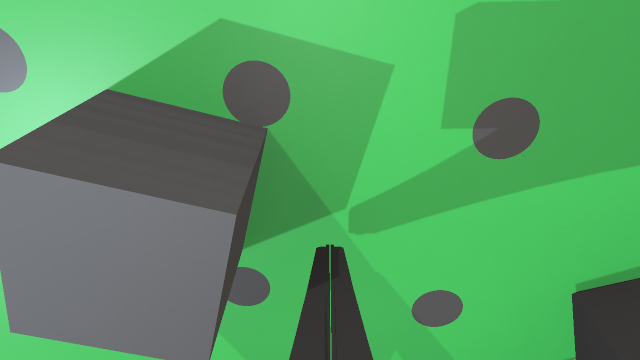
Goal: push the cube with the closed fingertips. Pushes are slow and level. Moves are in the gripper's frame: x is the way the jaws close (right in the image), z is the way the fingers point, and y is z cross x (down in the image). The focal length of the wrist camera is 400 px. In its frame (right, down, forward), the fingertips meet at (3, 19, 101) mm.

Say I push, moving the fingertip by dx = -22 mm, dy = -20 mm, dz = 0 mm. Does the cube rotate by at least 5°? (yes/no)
yes
